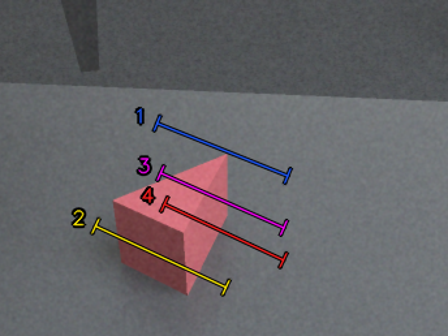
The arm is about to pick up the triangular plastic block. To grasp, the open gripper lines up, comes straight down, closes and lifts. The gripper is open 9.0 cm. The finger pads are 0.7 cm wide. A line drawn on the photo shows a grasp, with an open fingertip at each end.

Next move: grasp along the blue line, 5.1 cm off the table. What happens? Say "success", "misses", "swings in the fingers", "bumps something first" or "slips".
misses
